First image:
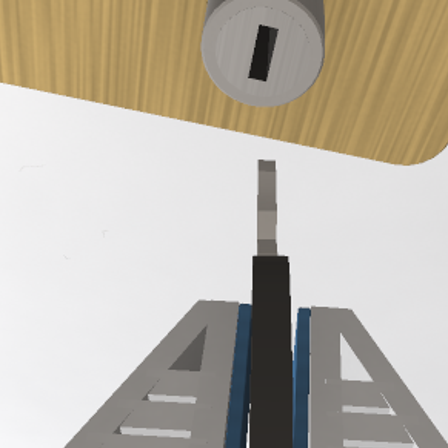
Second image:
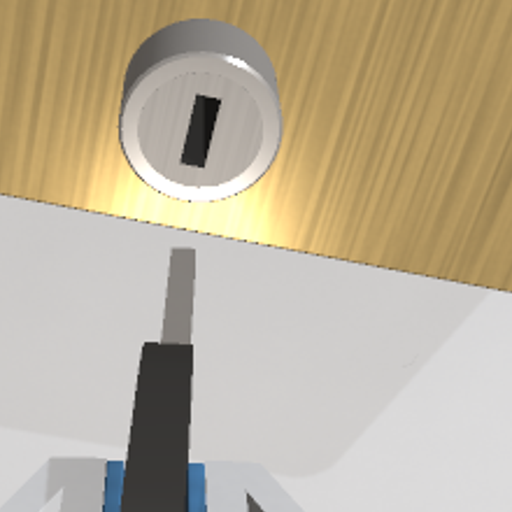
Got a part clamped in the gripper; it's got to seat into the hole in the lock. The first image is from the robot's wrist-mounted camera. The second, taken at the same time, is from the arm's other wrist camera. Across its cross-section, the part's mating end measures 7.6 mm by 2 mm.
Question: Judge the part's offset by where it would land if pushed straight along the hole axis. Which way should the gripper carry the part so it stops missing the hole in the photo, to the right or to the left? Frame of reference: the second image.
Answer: It should carry it to the right.
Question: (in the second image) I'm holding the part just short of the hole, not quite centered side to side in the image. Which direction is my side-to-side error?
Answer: Leftward.
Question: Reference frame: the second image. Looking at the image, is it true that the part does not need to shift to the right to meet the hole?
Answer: No
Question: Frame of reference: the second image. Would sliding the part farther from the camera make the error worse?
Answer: Yes
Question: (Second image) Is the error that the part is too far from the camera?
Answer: Yes
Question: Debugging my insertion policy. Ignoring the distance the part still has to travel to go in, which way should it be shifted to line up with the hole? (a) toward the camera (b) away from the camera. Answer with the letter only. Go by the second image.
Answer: a
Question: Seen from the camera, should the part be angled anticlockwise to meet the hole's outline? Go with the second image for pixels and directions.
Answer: No
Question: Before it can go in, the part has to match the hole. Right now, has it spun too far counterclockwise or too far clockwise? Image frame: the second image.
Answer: counterclockwise
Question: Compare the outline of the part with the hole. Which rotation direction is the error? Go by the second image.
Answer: Counterclockwise
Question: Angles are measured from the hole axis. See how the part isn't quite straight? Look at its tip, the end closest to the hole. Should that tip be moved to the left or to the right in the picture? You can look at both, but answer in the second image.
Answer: Left
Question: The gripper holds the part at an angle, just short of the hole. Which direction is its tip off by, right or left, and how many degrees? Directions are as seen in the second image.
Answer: Right, 2 degrees
